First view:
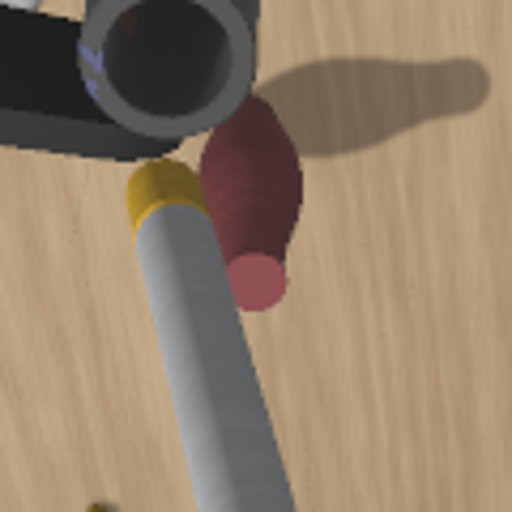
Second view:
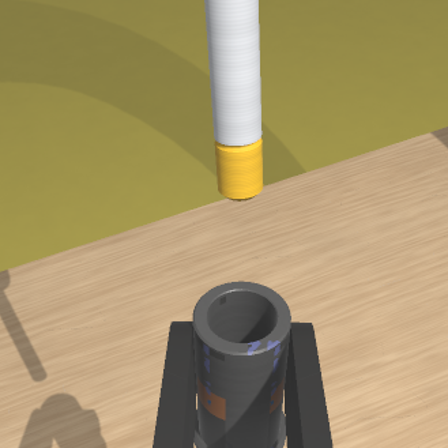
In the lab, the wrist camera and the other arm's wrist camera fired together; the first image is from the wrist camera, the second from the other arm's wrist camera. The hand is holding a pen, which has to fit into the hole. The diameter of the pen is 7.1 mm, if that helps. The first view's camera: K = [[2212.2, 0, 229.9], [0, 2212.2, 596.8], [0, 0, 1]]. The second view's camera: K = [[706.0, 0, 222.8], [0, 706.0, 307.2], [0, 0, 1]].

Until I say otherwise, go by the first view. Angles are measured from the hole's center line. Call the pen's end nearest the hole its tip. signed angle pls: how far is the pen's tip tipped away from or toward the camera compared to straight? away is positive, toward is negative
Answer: +2°
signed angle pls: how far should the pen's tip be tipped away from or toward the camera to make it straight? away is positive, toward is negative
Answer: -2°
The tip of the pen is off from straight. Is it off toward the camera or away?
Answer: away
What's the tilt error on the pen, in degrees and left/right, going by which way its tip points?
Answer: 9° left
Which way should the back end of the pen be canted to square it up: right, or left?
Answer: It should be canted left.
